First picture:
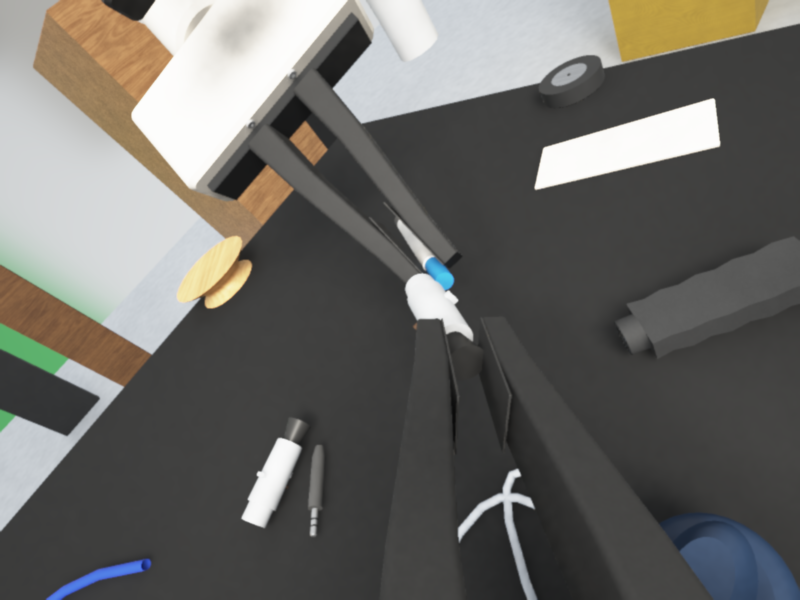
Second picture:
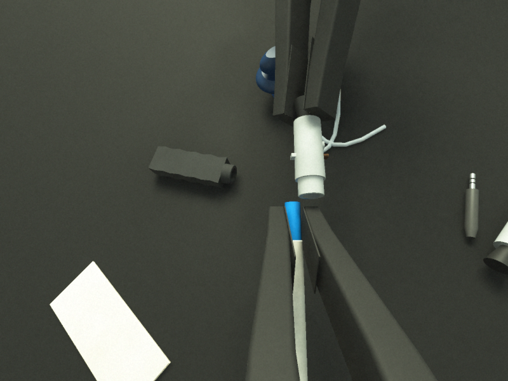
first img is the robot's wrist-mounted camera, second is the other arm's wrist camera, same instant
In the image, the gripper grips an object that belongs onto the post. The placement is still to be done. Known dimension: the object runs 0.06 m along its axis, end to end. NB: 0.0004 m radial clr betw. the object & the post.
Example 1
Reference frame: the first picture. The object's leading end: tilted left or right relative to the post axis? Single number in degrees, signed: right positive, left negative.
-3
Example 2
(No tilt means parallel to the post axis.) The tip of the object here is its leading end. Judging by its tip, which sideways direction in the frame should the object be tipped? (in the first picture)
Right
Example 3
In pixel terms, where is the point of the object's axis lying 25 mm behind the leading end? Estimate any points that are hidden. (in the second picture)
(308, 155)
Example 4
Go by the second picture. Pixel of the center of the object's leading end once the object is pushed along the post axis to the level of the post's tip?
(311, 200)
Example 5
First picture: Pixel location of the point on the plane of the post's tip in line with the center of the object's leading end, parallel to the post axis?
(419, 285)
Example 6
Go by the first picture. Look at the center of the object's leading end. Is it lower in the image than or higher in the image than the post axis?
lower
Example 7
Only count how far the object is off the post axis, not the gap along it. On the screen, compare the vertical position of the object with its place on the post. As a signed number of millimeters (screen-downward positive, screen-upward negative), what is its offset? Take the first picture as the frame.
+1.0 mm
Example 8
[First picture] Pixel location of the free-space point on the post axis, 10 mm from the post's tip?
(450, 290)
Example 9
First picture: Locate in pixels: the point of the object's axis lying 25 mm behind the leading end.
(436, 313)
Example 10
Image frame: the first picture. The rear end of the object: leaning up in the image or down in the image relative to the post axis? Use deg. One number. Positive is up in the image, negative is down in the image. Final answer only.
-2
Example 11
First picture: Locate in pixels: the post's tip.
(444, 281)
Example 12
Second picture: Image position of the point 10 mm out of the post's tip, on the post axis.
(292, 186)
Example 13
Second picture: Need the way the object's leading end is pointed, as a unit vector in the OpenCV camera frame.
[0.00, 0.97, -0.26]
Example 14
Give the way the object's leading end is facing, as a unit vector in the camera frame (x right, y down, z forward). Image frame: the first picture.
[-0.23, -0.47, 0.85]
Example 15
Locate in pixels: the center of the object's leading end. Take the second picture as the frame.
(311, 196)
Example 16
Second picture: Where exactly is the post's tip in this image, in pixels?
(292, 202)
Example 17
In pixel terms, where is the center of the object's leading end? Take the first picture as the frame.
(420, 287)
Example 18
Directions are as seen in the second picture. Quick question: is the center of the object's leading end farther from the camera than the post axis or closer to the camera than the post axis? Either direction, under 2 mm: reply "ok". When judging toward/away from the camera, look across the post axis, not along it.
closer
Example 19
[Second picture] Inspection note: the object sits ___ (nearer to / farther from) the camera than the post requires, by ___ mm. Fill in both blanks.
Nearer to, 6.2 mm
